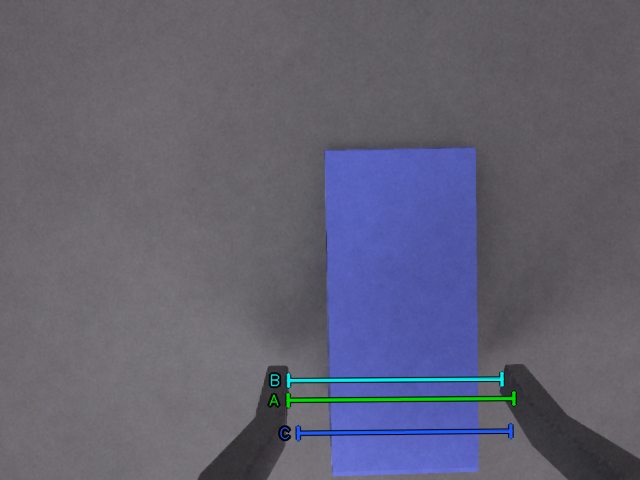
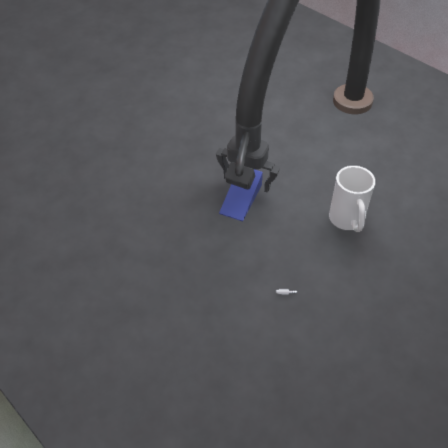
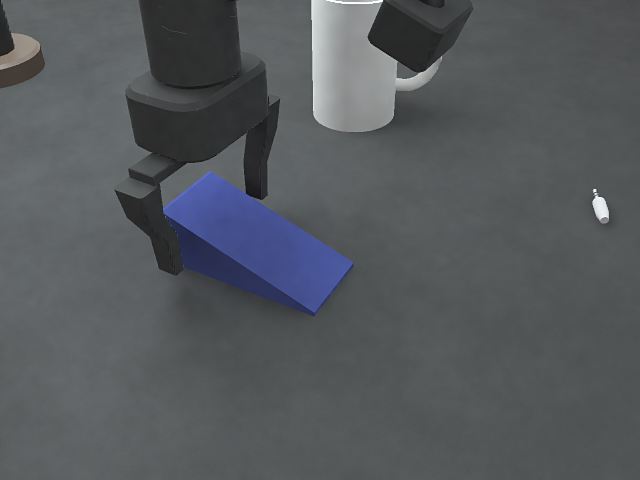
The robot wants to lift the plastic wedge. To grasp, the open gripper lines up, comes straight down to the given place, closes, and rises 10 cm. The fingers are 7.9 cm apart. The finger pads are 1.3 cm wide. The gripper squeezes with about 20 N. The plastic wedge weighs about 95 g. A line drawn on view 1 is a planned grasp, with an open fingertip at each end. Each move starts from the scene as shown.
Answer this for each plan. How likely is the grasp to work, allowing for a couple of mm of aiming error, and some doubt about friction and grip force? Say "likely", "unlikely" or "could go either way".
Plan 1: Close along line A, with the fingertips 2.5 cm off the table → likely
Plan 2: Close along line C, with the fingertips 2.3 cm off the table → likely
